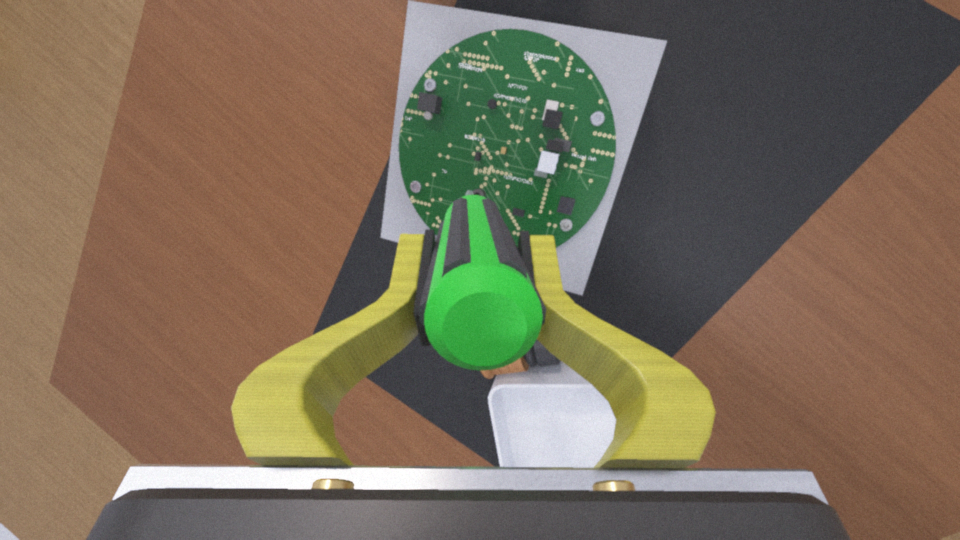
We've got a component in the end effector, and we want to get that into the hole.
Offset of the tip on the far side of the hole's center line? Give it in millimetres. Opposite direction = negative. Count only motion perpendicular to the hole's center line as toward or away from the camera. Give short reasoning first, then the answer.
Tip at [469, 193], hole at [477, 195]
Gap along the axis ≈ 26.0 mm
Pushed straight in, it lands at [482, 189]
Its miss has a component of 7.1 px towards the camera
Scale that way ≈ 1.71 px/mm
Offset = 7.1 / 1.71 = 4.2 mm
=> -4.2
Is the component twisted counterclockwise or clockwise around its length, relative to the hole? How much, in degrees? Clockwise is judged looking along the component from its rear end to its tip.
Can't tell exactly from this view: somewhere between 3° clockwise and 32° counterclockwise. A closer look or another angle would help.
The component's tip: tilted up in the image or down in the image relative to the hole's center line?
Up
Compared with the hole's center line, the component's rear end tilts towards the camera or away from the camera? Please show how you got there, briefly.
Tip at [469, 193]
50 mm back along its center line: [472, 215]
If it were straight, that would be at [431, 205]
The difference has a component of 33.0 px towards the camera
At about 2.55 px/mm, that's 33.0 / 2.55 = 12.9 mm
Its rear end leans asin(12.9 / 50) = 15° that way, so its tip points away from the camera
=> Towards
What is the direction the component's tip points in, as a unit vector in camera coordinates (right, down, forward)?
[-0.04, -0.35, 0.93]
